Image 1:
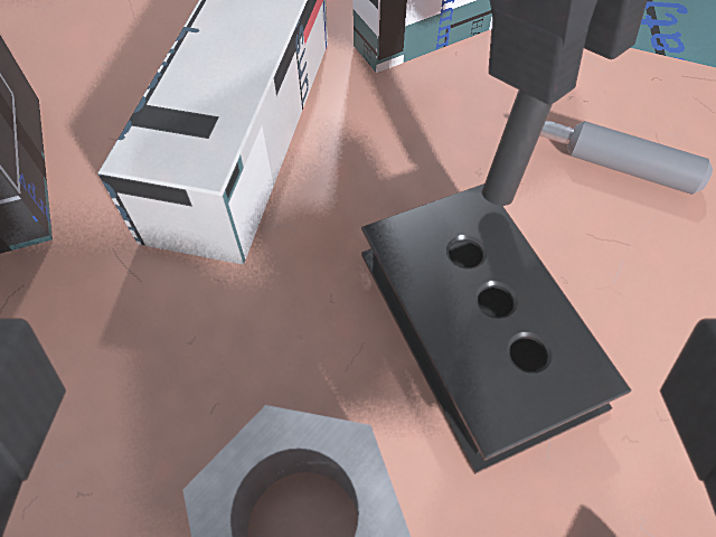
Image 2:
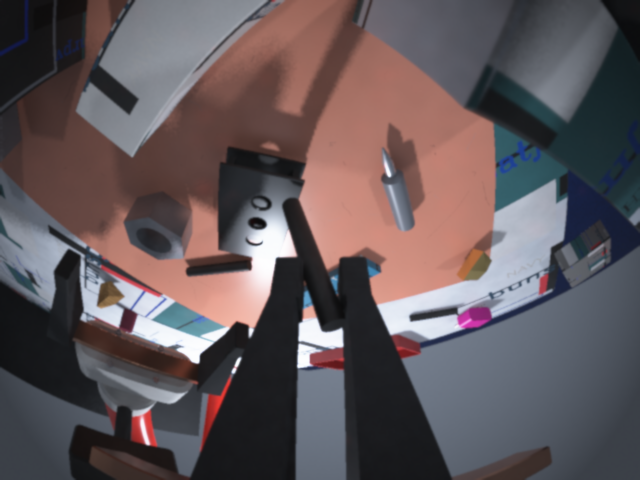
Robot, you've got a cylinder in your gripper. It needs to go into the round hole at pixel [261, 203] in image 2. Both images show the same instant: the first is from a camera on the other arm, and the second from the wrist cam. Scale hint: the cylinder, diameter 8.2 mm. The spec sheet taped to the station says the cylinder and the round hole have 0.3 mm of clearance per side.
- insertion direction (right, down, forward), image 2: [0.00, -0.78, 0.63]
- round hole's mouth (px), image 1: (466, 251)

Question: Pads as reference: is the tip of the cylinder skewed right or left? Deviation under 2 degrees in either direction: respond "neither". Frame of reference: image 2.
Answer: left

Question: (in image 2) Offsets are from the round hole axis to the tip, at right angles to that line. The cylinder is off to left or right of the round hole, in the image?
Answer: Right

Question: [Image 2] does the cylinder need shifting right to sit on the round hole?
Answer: no
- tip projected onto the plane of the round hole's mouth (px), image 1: (492, 209)
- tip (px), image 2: (291, 205)

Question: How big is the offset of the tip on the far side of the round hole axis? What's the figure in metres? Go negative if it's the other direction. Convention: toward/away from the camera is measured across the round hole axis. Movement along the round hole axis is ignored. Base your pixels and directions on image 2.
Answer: -0.008

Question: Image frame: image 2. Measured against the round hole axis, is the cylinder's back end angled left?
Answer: no

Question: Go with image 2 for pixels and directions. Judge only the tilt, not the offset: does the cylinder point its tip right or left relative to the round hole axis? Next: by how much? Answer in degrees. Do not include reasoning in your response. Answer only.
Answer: left, 15 degrees
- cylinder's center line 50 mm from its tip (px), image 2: (326, 305)
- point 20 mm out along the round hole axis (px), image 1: (479, 202)
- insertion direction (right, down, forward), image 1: [0.00, 0.52, 0.85]
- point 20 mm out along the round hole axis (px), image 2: (254, 237)

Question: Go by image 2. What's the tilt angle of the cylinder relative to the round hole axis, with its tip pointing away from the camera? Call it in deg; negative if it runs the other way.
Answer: +10
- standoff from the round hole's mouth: 0.006 m
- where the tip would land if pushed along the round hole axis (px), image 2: (292, 195)
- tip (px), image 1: (497, 195)
